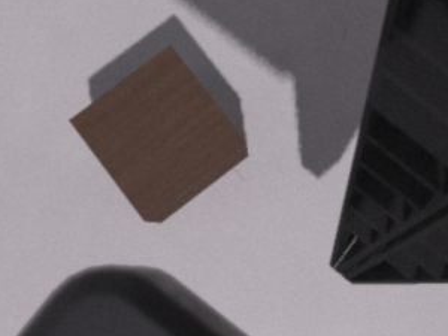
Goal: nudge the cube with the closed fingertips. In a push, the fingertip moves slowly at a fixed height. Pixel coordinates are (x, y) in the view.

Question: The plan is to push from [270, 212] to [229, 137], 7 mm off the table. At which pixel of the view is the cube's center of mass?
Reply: [165, 139]

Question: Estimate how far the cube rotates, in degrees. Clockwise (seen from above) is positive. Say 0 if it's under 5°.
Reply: -35
